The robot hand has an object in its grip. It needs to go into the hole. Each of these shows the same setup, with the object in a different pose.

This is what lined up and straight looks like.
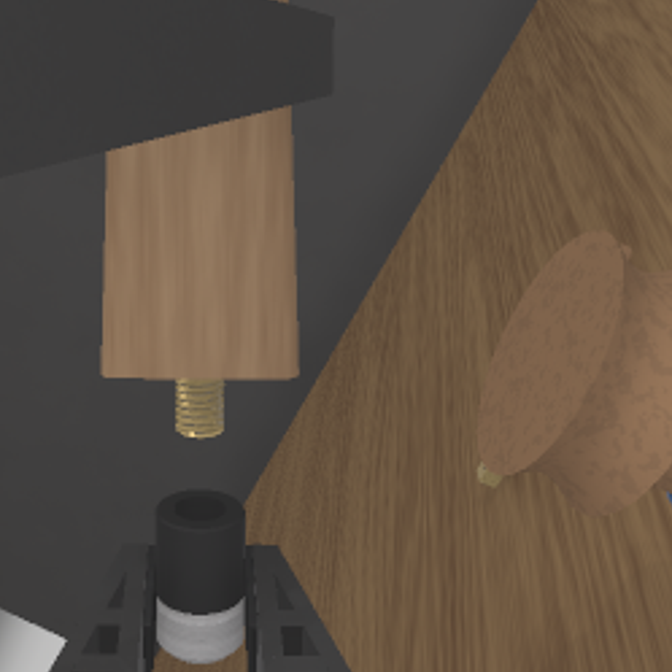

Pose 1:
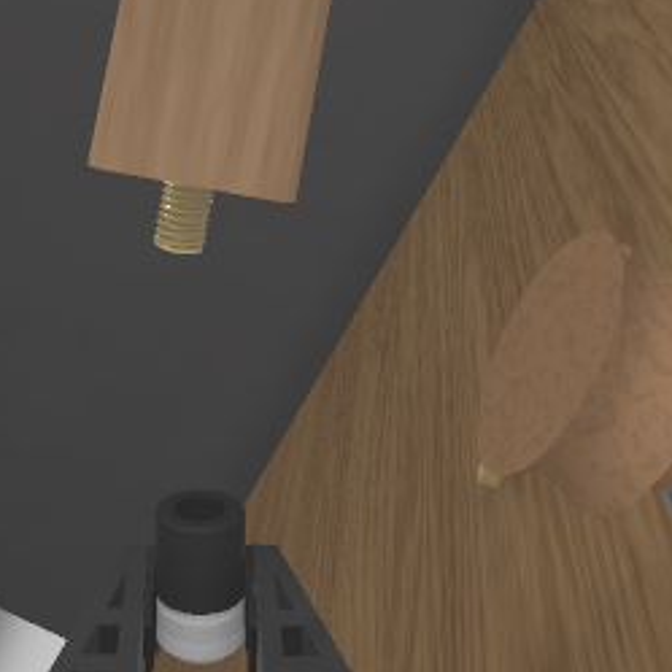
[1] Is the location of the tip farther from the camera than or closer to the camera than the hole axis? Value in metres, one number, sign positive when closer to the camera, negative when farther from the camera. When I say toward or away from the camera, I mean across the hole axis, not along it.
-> 0.002

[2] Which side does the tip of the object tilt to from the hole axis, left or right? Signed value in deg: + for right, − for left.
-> -10

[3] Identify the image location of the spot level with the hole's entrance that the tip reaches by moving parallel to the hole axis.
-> (179, 515)
